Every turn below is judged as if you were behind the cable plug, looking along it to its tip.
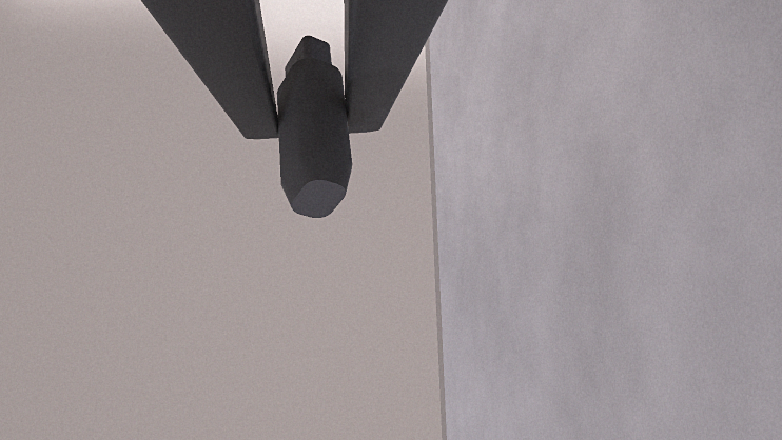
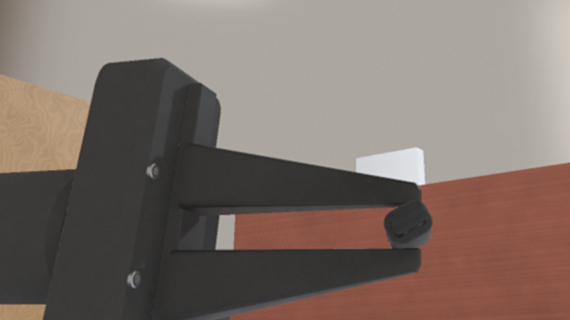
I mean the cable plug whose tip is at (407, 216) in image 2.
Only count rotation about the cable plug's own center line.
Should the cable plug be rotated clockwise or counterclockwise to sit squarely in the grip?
Counterclockwise

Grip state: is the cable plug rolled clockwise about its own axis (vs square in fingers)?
Yes
